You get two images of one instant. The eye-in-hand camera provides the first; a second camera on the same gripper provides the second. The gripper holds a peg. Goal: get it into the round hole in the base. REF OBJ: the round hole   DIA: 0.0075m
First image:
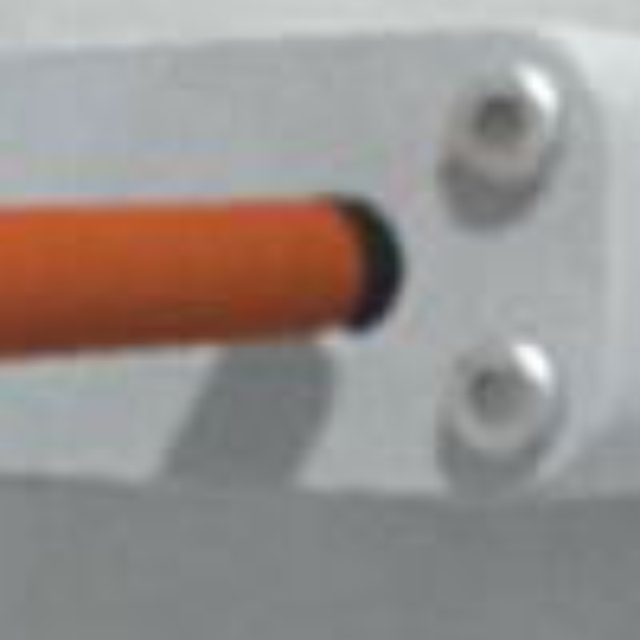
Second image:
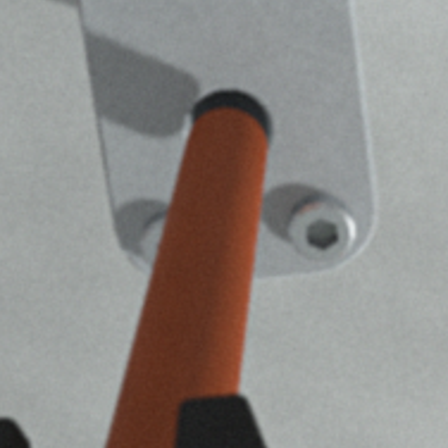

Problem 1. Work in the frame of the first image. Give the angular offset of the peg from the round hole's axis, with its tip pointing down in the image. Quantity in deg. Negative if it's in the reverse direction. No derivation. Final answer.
-3
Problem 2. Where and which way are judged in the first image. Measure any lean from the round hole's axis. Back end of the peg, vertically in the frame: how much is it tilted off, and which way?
3°, down
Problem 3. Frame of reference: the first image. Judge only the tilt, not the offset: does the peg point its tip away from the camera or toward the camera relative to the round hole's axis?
Toward
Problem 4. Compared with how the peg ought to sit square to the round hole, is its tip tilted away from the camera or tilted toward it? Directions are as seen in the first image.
Toward it
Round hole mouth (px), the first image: (335, 269)
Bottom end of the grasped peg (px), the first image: (302, 268)
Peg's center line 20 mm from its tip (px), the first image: (56, 281)
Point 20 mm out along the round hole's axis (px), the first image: (125, 263)
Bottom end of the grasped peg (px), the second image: (226, 147)
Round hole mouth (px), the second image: (228, 129)
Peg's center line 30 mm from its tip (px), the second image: (185, 361)
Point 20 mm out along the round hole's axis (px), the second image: (219, 267)
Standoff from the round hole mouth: 3.3 mm
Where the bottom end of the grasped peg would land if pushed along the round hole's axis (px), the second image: (228, 128)
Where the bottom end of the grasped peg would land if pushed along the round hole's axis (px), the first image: (333, 269)
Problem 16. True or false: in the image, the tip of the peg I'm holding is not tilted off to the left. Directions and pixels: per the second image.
True
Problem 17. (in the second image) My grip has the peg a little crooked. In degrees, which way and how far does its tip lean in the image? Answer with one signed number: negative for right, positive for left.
-3°
